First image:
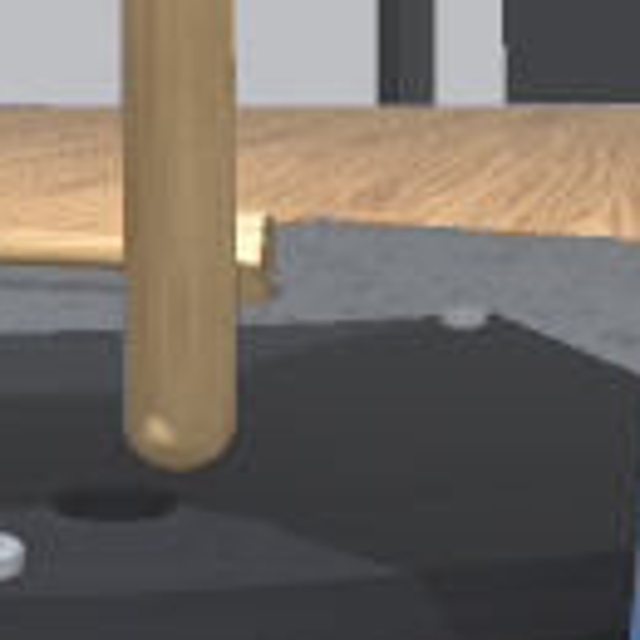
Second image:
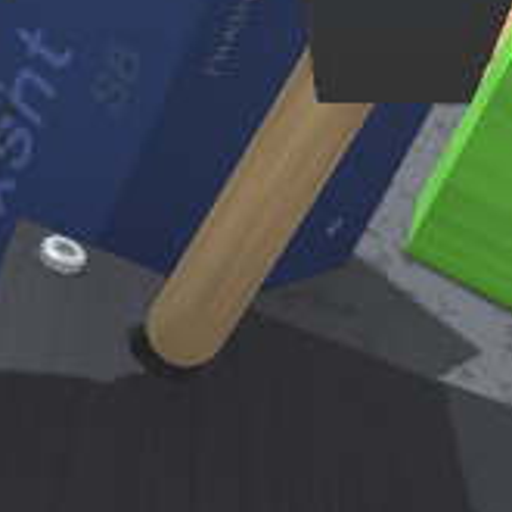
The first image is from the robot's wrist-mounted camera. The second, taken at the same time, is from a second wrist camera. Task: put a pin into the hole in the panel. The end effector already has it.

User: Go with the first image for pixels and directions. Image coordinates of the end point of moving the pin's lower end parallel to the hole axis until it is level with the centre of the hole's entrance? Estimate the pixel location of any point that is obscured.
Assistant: [178, 502]
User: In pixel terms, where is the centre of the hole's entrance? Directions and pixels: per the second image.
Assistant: [166, 352]
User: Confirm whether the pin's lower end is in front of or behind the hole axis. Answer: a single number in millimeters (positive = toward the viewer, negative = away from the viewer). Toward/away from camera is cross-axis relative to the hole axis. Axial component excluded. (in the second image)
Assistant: 4
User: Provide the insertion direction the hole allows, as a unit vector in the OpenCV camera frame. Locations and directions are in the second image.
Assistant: [-0.39, 0.87, 0.31]
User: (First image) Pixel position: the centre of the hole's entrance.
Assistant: [113, 502]
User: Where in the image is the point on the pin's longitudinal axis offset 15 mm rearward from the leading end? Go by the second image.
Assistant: [242, 236]
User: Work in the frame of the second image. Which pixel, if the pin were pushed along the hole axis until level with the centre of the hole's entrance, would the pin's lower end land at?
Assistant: [158, 373]
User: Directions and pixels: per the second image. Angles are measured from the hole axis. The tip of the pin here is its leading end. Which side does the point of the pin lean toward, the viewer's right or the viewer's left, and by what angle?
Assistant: The viewer's left, 3.9°
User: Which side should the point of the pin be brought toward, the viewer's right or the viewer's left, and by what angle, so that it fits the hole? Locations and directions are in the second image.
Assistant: The viewer's right, 3.9°
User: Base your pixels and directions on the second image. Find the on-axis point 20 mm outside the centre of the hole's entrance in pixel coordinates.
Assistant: [249, 191]
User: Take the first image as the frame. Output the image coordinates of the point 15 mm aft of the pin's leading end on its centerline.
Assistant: [180, 247]
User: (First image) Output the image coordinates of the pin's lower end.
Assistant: [179, 467]
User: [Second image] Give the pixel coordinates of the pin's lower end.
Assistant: [168, 355]
